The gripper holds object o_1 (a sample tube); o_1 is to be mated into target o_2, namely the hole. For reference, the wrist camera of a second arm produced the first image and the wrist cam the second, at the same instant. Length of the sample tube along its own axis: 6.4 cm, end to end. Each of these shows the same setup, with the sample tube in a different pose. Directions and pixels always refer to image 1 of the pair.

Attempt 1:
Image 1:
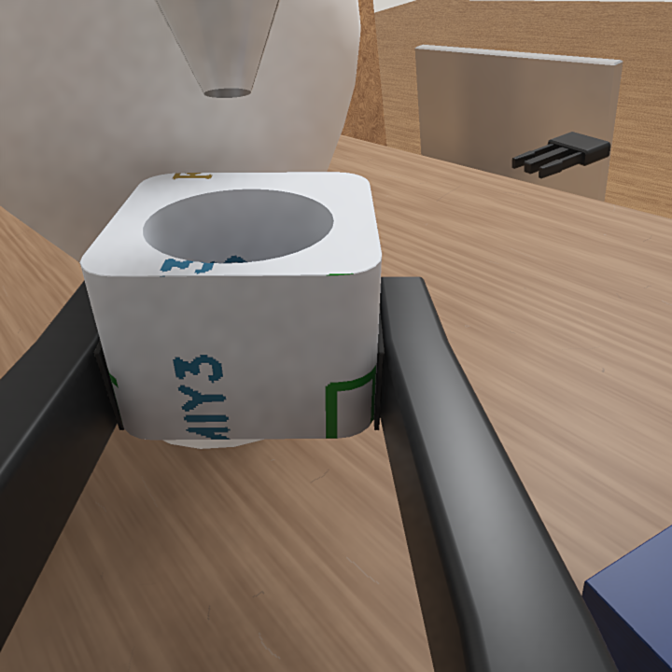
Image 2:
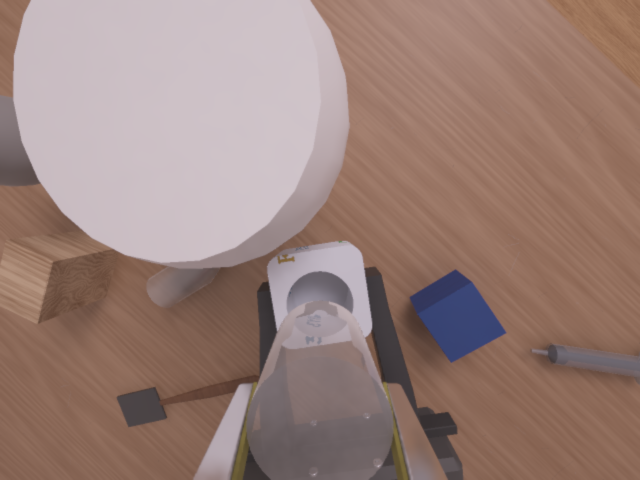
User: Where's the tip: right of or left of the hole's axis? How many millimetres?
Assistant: 0.0 mm

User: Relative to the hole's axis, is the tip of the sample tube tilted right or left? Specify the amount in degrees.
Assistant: 0 deg

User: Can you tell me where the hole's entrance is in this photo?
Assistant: [239, 221]

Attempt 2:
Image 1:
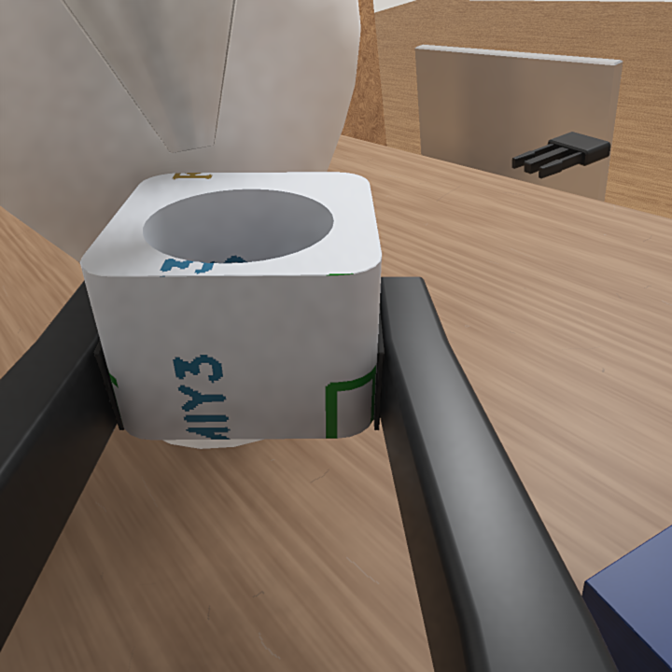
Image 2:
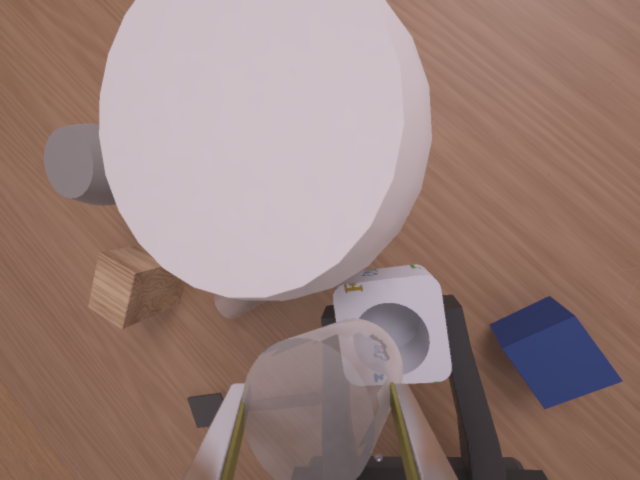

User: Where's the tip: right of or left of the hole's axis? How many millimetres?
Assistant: Left, 6.1 mm

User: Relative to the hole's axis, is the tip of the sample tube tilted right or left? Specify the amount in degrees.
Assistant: Right, 7 deg

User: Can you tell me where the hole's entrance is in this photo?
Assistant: [239, 221]

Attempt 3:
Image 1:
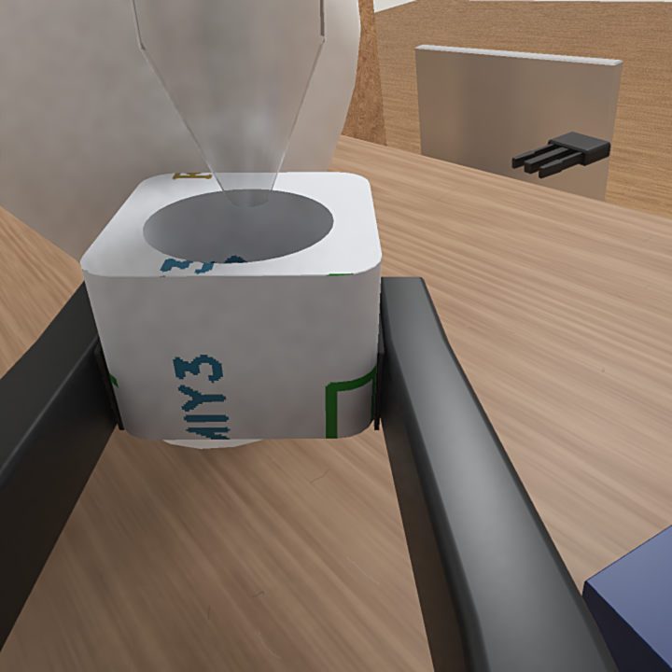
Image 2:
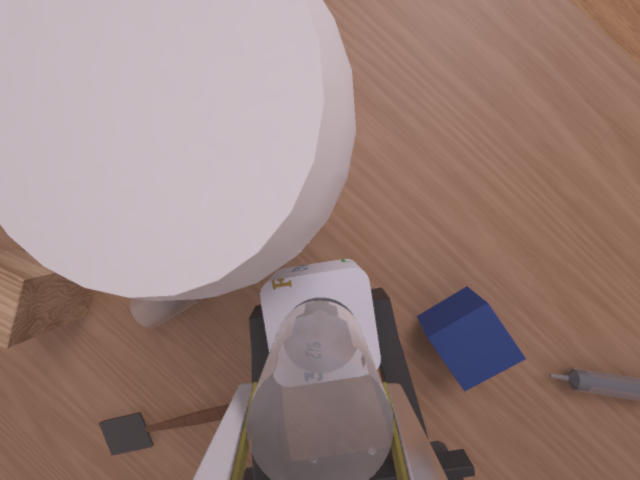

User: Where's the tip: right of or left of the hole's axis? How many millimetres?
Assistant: Right, 1.8 mm

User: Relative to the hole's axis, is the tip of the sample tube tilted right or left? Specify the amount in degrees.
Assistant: Right, 1 deg

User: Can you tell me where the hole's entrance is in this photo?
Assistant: [239, 221]
